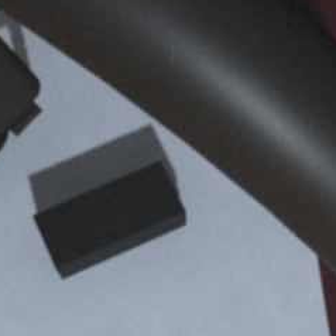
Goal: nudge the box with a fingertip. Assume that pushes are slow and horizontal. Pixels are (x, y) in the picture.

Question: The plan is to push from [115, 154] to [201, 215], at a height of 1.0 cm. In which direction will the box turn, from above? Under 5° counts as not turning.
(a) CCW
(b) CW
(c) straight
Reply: b
